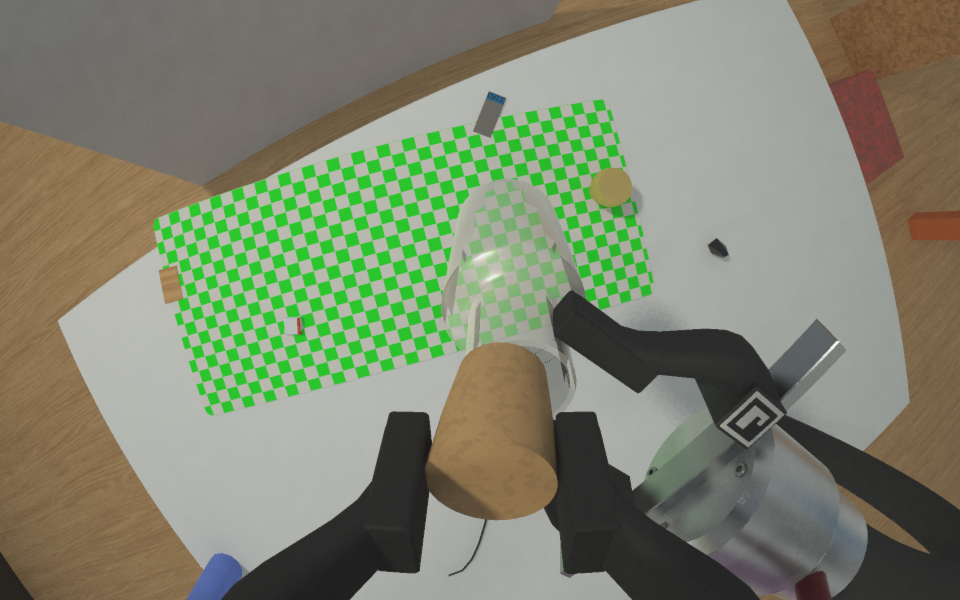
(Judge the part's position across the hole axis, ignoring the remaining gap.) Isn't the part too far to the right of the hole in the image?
No

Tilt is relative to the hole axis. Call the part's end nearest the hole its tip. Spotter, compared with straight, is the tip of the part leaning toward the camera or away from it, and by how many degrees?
Toward the camera, 3°

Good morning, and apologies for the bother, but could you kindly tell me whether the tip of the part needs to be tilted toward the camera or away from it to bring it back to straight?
Away

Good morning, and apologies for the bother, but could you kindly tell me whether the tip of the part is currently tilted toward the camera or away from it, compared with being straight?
Toward

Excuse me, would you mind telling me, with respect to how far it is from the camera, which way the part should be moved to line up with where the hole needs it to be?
Farther from the camera

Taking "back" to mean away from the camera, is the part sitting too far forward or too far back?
too far forward

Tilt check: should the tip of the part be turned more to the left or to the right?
left
